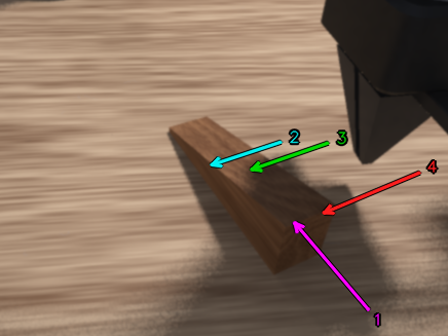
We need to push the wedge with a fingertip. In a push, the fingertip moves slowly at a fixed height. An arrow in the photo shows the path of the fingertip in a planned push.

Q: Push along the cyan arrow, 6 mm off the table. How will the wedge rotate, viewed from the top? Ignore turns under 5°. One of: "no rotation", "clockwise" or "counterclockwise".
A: counterclockwise
